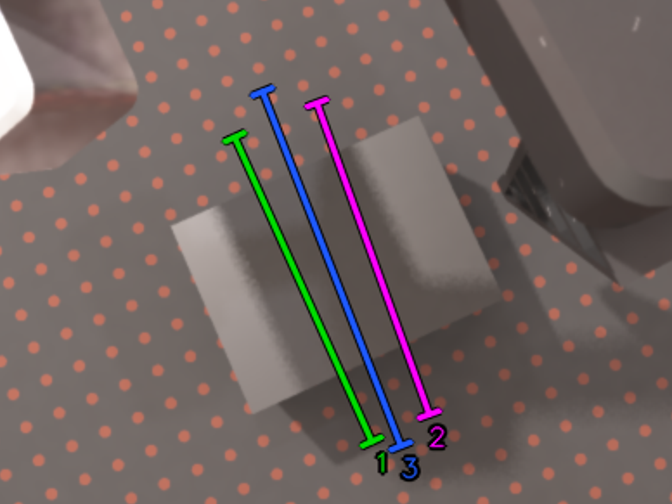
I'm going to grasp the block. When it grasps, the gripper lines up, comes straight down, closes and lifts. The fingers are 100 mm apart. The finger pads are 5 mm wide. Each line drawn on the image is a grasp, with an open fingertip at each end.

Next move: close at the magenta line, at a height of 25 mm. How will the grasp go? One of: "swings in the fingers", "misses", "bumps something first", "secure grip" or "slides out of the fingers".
secure grip
